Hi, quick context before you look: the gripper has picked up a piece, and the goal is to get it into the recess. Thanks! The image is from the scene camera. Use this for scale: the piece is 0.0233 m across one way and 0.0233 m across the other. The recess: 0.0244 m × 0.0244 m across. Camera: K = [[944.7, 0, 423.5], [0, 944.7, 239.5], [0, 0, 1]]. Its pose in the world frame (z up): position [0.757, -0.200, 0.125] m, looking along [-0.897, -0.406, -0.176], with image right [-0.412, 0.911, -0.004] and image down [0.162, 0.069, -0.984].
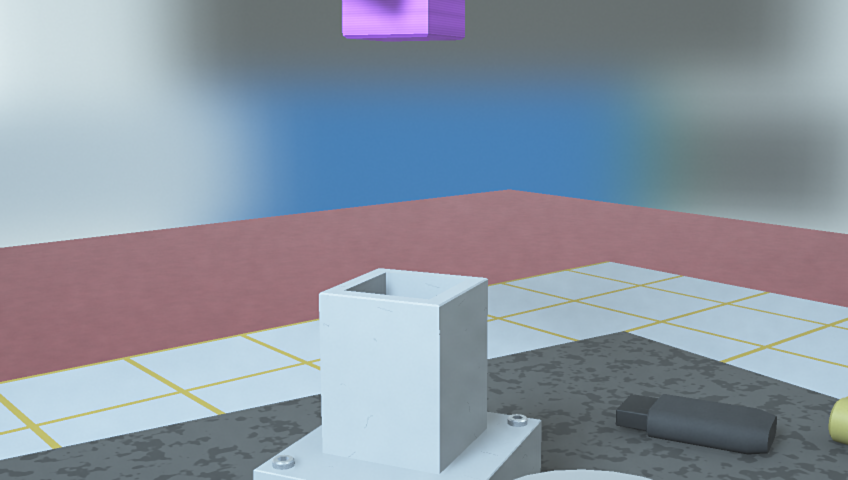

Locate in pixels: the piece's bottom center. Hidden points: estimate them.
[405, 39]
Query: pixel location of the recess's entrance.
[406, 285]
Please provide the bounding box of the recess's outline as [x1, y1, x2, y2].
[343, 272, 465, 299]
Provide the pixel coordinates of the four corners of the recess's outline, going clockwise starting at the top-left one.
[343, 290], [385, 272], [465, 279], [429, 299]
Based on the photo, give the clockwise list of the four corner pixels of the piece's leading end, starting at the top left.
[347, 38], [426, 36], [461, 40], [386, 41]
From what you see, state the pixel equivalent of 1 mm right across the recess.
3.8
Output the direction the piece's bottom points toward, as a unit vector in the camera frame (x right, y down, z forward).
[0.00, 0.99, 0.17]
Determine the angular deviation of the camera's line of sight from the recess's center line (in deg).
77
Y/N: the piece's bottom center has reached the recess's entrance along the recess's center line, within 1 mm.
No
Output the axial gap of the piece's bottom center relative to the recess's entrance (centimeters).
6.39
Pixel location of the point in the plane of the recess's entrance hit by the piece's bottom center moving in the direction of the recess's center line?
[407, 284]
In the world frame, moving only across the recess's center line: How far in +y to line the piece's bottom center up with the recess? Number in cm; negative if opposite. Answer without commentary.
-0.02
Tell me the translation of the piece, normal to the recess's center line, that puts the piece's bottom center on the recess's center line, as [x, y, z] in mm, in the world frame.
[0.1, -0.2, 0.0]
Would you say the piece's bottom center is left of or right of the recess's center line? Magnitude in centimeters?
0.02 cm right
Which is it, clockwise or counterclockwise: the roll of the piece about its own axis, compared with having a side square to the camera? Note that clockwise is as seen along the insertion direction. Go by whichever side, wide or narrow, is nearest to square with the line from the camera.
Clockwise
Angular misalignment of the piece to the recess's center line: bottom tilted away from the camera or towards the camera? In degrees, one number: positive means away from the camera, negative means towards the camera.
0
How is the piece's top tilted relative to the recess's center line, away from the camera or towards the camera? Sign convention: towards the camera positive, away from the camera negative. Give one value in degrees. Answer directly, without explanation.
0
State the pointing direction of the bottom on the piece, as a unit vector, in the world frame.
[0.01, 0.00, -1.00]
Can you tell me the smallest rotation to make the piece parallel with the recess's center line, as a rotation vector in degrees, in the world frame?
[0, 0, 0]
